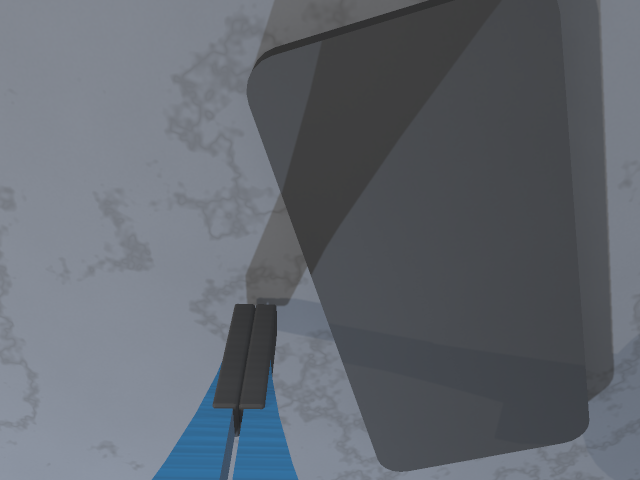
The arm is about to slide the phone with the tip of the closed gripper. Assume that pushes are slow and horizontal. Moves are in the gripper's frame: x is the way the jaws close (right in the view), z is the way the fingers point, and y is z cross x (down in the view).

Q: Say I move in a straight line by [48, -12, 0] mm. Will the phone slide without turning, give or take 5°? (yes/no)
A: yes
